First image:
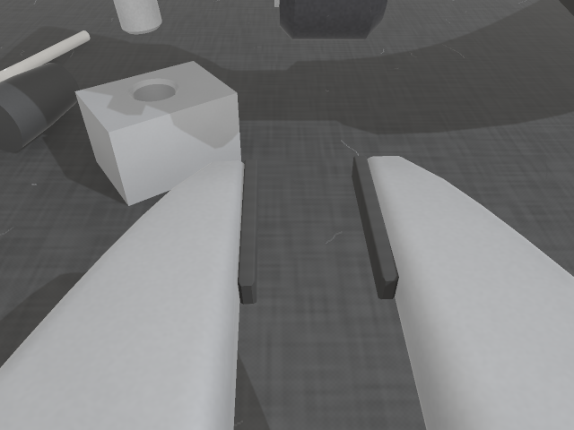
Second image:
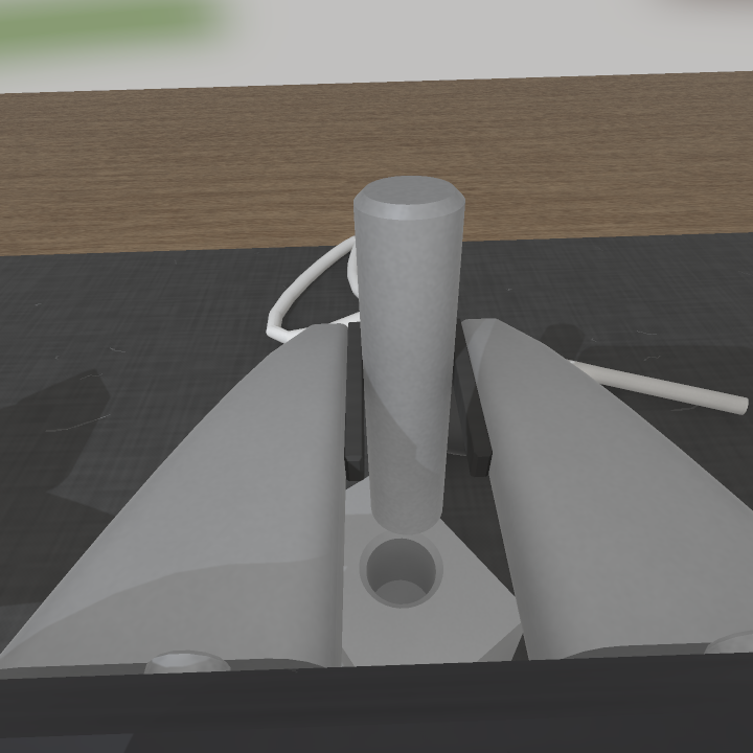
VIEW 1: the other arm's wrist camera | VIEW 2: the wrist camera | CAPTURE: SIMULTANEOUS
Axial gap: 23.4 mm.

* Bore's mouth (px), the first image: (153, 89)
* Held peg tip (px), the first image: (142, 28)
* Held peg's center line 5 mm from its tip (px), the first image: (139, 13)
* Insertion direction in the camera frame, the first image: [-0.01, 0.75, 0.66]
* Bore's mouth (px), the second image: (401, 566)
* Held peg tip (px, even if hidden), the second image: (406, 509)
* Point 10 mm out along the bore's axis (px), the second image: (401, 543)
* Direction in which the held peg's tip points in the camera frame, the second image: [0.03, 0.79, 0.61]
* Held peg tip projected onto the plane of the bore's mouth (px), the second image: (405, 566)
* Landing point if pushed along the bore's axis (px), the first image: (154, 88)
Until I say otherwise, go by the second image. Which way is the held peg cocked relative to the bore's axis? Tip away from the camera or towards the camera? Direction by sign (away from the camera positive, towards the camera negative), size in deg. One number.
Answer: -5
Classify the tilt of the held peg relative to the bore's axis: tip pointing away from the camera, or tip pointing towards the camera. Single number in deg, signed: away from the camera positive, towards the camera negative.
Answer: -5
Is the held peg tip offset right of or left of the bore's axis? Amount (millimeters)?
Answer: Right, 0.9 mm
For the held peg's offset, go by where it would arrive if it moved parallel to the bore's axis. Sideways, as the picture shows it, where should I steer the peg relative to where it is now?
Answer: Further left
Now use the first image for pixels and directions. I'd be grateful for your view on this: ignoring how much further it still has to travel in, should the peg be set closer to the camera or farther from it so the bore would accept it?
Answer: closer
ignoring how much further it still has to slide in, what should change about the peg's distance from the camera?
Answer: make it closer
